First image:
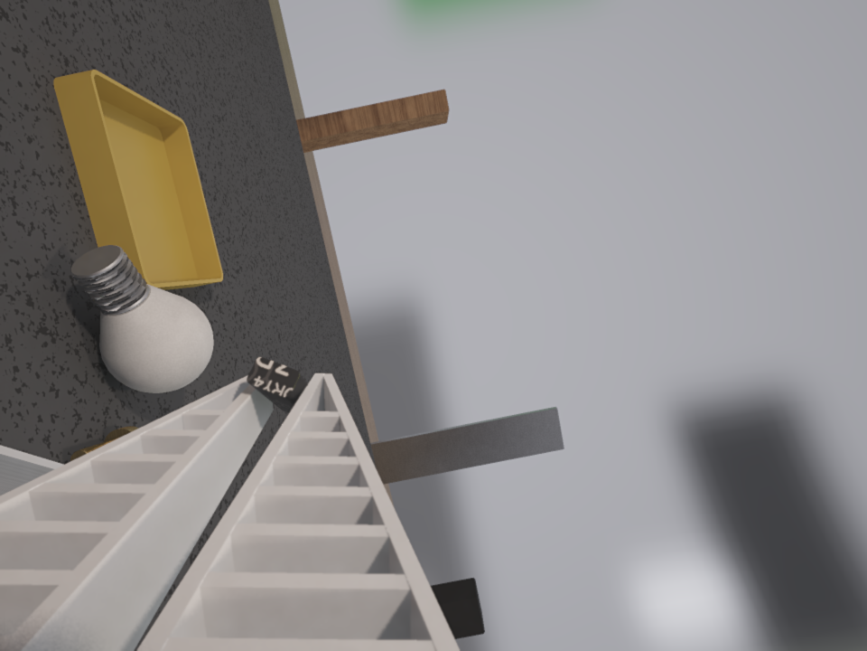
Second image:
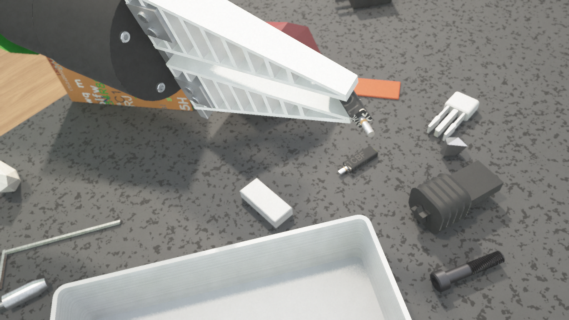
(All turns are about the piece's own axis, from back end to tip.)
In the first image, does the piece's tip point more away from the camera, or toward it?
Away
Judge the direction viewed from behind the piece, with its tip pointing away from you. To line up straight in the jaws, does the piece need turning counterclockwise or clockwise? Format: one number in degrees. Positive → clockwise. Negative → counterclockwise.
-20
